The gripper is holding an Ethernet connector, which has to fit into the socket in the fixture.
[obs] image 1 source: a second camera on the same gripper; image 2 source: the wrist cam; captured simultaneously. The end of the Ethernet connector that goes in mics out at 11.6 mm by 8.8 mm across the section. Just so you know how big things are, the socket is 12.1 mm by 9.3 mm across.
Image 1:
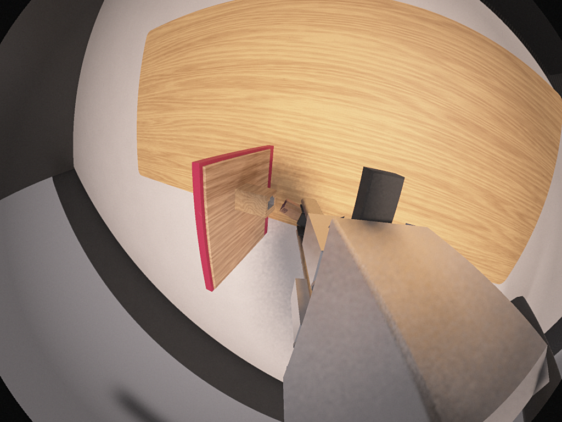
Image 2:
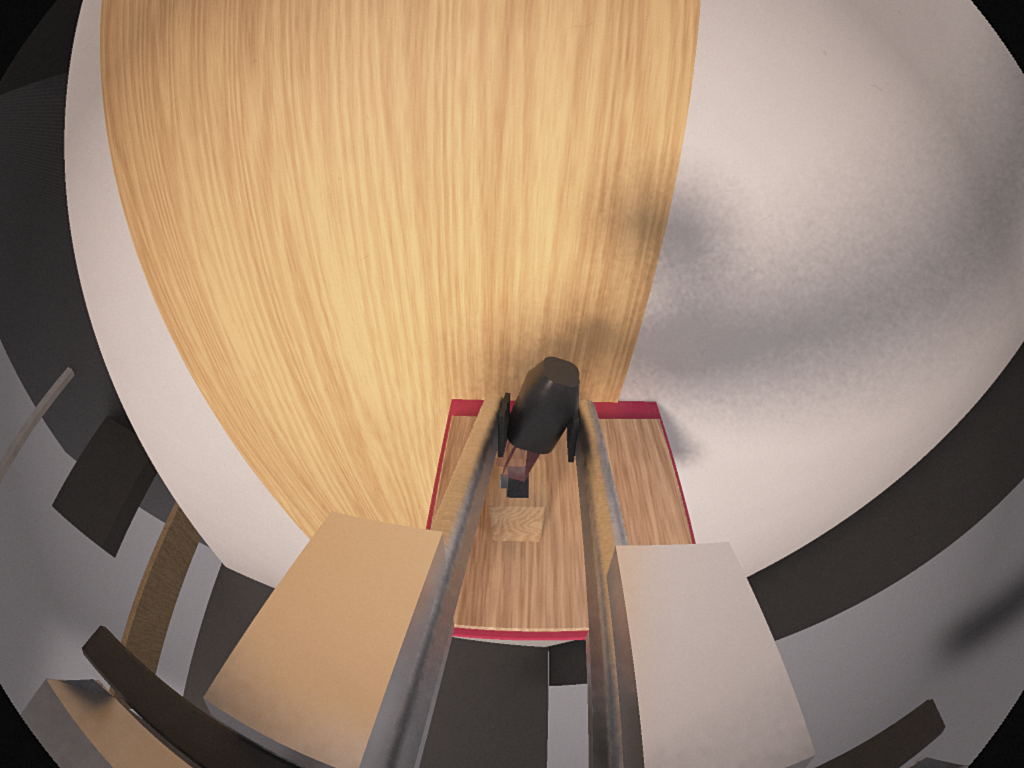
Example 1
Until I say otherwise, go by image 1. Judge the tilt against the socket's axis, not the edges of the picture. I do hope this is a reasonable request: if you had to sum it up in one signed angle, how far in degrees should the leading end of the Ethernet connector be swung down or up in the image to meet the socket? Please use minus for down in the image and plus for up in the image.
-15.0°
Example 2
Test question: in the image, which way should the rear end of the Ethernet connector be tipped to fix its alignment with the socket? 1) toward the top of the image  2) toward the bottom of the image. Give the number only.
1
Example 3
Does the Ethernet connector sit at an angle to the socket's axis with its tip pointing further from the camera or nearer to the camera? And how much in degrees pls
7.0° nearer
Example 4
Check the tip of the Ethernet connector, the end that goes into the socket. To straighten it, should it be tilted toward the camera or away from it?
Away from it
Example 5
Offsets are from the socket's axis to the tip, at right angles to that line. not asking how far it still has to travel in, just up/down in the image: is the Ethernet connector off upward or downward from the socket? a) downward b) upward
b
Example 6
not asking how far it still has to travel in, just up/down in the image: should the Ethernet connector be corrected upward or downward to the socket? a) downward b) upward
a
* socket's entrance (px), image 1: (271, 203)
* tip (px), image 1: (283, 205)
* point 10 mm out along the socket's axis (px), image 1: (283, 206)
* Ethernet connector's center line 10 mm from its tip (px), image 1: (295, 211)
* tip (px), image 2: (514, 463)
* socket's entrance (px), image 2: (517, 481)
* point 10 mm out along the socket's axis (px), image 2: (518, 463)
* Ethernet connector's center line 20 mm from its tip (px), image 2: (536, 420)
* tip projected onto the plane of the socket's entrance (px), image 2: (514, 481)
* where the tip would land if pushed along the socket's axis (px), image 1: (271, 202)
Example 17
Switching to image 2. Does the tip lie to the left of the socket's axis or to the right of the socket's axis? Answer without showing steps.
left
